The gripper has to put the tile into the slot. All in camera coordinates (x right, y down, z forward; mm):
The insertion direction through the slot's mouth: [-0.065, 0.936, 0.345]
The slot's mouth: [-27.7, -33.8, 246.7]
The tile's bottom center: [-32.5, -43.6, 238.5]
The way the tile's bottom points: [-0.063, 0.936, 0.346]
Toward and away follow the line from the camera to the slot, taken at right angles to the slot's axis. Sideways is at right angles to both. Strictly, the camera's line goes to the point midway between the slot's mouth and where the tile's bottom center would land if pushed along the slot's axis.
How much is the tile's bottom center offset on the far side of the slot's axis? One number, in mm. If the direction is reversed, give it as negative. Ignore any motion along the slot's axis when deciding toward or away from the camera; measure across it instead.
-3.6
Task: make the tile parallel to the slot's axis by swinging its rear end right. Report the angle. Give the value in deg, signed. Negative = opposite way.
0
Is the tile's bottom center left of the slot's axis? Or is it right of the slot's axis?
left
